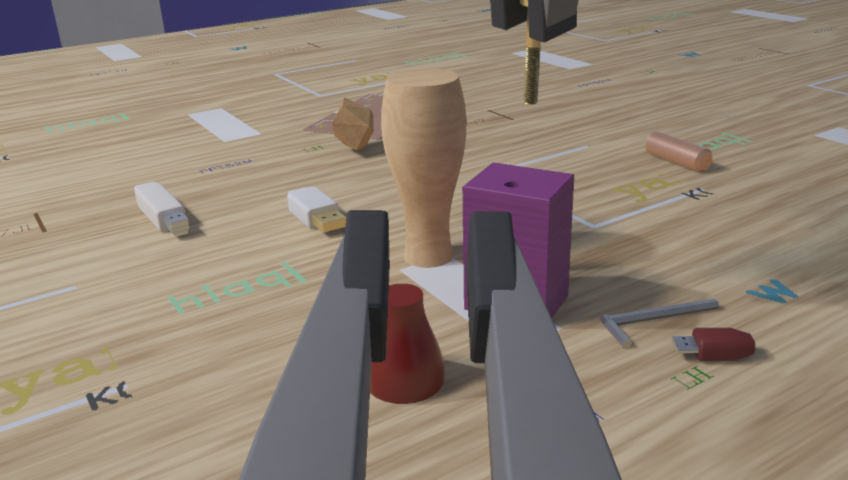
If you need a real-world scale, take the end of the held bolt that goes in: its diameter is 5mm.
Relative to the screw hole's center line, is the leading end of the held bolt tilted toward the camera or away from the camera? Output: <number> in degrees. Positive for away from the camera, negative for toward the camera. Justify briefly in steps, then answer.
If it were straight, the held bolt would be seen about 74° from end-on
It's seen about 67° from end-on
Its top leans 74 - 67 = 7° toward the camera, so its leading end points away from the camera
Answer: 7
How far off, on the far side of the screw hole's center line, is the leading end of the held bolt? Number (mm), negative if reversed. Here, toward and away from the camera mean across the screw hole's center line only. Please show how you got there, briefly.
Leading end at (530, 102), screw hole at (512, 184)
Gap along the axis ≈ 27.5 mm
Pushed straight in, it lands at (528, 179)
Its miss has a component of 5.2 px away from the camera
Scale that way ≈ 1.07 px/mm
Offset = 5.2 / 1.07 = 4.9 mm
Answer: 4.9
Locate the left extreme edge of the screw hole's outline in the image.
(503, 184)
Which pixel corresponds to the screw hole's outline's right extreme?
(520, 184)
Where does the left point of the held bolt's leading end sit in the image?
(523, 102)
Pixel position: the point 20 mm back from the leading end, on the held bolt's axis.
(533, 43)
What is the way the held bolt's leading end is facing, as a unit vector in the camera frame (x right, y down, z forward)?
[0.02, 0.84, 0.53]
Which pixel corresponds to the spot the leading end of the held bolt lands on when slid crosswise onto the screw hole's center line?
(513, 106)
